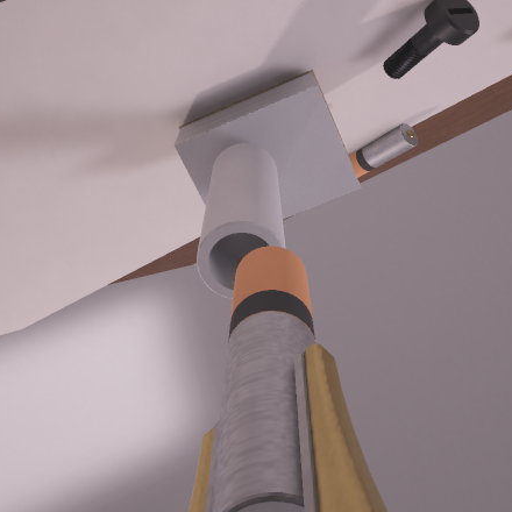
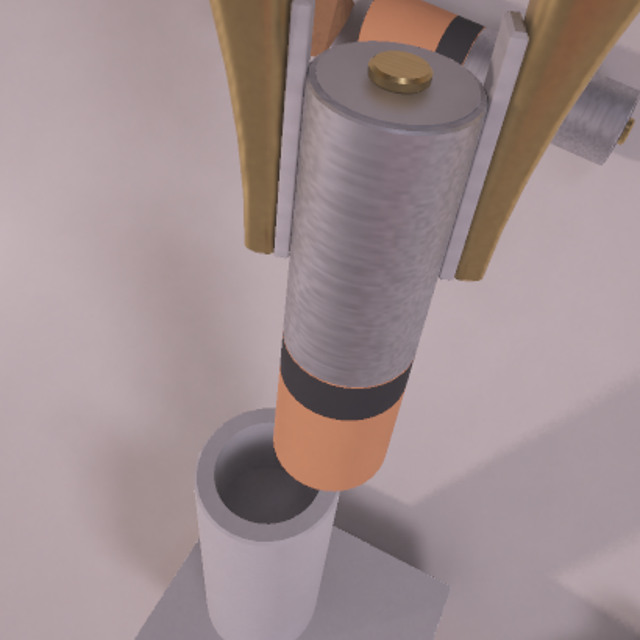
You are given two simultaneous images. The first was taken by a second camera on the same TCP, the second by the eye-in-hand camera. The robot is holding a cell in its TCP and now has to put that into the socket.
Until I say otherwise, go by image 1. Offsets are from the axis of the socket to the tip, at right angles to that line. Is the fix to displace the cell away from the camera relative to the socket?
Yes
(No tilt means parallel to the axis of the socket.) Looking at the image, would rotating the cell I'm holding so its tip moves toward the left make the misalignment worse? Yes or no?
No
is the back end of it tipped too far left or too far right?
left
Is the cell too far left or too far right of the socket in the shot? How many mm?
Right, 6 mm
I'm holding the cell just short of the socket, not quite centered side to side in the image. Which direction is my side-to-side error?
Rightward.
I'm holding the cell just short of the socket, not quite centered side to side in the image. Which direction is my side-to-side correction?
Leftward.
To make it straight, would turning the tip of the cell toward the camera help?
Yes
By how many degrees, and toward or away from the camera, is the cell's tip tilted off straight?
3 degrees, away from the camera.
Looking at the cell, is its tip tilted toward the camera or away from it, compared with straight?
away
